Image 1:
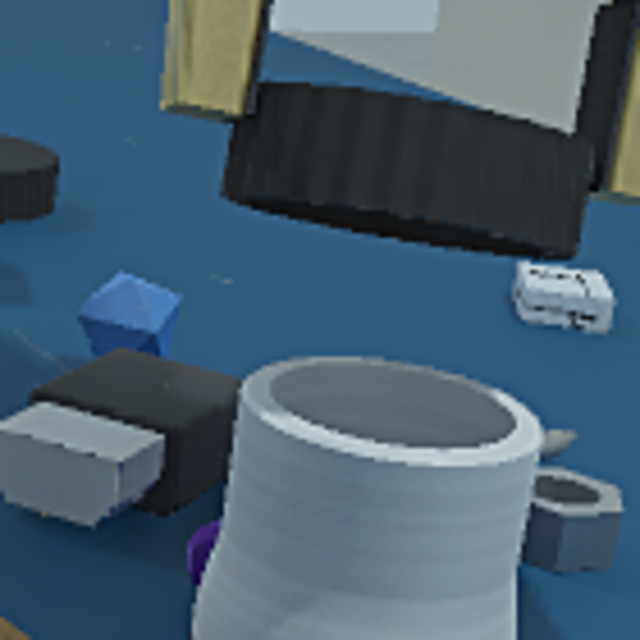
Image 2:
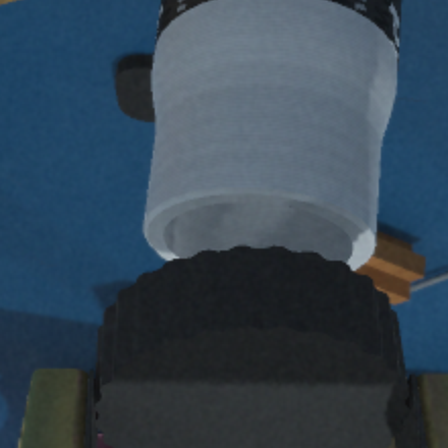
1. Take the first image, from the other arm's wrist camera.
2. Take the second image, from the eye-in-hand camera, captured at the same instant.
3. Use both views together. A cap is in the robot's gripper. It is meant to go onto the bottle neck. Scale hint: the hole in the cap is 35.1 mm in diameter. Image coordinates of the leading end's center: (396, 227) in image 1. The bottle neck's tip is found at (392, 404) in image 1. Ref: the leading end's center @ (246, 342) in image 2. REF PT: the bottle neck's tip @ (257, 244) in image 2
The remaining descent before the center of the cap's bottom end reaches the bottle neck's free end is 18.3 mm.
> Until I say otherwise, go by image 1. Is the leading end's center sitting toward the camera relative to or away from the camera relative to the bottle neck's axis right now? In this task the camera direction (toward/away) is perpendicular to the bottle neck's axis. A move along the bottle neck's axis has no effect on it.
Away
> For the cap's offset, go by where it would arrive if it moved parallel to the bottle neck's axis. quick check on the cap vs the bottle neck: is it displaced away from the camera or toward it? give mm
away from the camera, 7.7 mm
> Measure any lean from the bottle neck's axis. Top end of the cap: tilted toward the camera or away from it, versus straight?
Away
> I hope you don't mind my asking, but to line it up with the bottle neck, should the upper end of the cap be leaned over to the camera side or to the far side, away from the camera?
Camera side
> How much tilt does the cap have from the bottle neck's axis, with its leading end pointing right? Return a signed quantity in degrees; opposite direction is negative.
-1.1
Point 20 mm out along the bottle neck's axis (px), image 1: (421, 232)
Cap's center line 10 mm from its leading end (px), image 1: (413, 139)
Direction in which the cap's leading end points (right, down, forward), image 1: [-0.18, 0.98, 0.08]
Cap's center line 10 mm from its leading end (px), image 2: (249, 404)
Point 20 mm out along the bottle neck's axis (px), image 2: (245, 372)
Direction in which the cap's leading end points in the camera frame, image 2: [0.03, -0.81, 0.58]
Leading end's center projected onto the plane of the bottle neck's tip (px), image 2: (257, 221)
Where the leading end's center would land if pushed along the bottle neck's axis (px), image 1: (371, 380)
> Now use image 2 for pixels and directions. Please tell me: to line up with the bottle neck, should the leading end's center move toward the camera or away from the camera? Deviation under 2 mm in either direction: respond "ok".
Away
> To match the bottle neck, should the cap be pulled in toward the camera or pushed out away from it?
Pushed out
